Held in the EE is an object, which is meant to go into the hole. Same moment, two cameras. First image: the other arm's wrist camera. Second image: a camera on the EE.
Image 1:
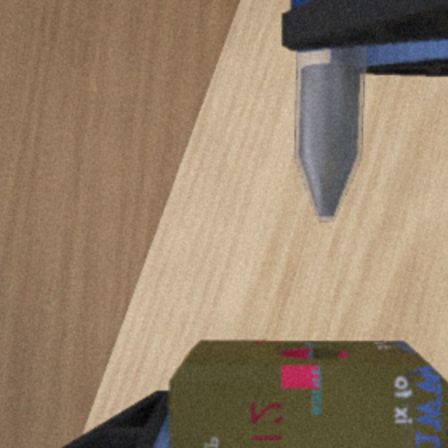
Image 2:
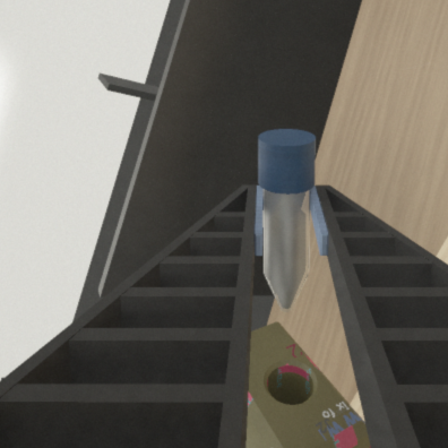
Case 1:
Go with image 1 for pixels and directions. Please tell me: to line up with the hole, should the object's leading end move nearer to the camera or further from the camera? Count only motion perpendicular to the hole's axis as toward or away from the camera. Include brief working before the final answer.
Image 1: tip at (325, 221), hole at (314, 350)
Image 2: tip at (286, 308), hole at (290, 380)
Let g be the gap along the axis, d the offset away from image 1's camera, and s the offset to the right in image 1
s ≈ 1.9 mm
In image 1 it looks 22.5 mm out along the axis: 0.98 g + 0.21 d = 22.5
In image 2 it looks -1.7 mm across the axis (right is positive): 0.86 d + 0.51 s = -1.7
Solving: g = 23.6 mm, d = -3.1 mm
Final answer: further
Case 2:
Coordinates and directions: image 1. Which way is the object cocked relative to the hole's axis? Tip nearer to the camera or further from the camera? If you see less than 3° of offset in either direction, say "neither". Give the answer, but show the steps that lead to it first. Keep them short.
If it were straight, the object would be seen about 90° from end-on
It's seen about 88° from end-on
Its back end leans 90 - 88 = 2° nearer to the camera, so its tip points further from the camera
Final answer: neither
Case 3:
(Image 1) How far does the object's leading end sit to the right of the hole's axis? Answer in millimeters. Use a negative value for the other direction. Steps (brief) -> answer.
Tip at (325, 221), hole at (314, 350)
Gap along the axis ≈ 23.7 mm
Pushed straight in, it lands at (325, 354)
Its miss has a component of 10.6 px to the right
Scale that way ≈ 5.55 px/mm
Offset = 10.6 / 5.55 = 1.9 mm
Final answer: 1.9
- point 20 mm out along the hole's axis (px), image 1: (315, 241)
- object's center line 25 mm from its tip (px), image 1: (330, 77)
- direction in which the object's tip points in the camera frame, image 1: [-0.02, 1.00, 0.07]
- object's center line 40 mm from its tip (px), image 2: (286, 164)
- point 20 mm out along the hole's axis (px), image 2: (292, 313)
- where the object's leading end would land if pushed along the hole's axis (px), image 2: (284, 390)
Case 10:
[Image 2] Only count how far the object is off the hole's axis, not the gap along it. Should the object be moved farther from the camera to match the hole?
Yes
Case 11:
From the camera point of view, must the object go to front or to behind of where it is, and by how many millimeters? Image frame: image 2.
To behind, 3.2 mm
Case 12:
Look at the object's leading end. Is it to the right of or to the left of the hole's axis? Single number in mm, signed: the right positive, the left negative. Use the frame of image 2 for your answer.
-1.7
